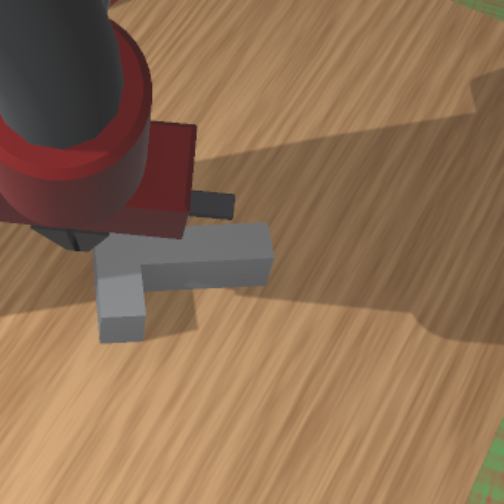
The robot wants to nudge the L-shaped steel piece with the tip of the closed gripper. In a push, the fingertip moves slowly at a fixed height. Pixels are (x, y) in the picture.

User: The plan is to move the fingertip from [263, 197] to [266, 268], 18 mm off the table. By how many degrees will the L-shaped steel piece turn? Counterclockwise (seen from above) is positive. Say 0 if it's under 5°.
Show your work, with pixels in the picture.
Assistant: In the picture, it goes mostly down.
The center of mass is at [166, 269]. Projected to the push's height, it's at [166, 264].
The push's line passes right of the center of mass.
Pushing down, right of the center of mass, turns it clockwise.
Answer: -29
